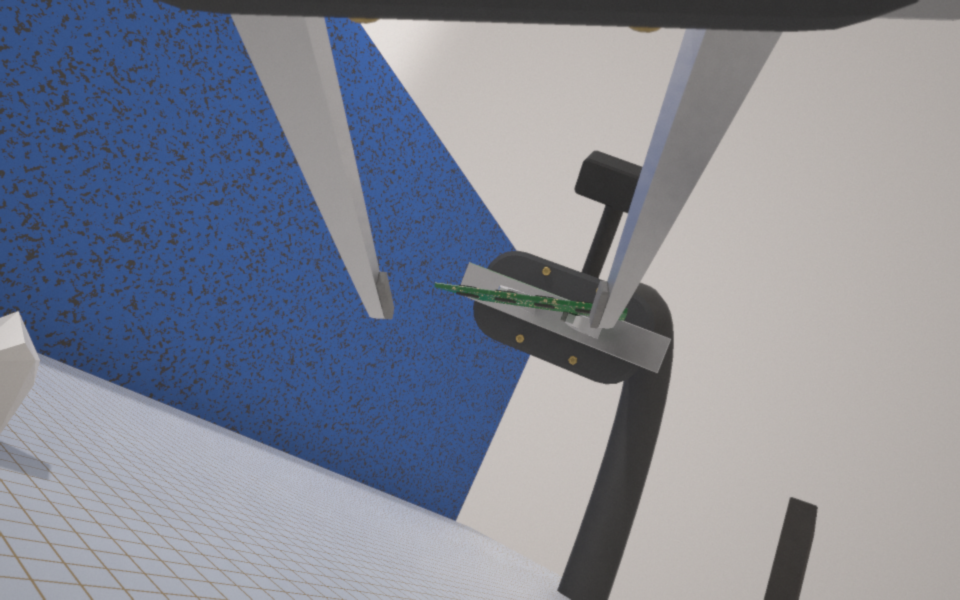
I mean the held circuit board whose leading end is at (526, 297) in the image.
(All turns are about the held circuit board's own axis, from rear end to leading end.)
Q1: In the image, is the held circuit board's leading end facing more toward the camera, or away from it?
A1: toward

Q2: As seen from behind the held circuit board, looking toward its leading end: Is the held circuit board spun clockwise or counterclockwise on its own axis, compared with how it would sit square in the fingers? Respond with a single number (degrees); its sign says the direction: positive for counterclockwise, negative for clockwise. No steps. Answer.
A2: -13
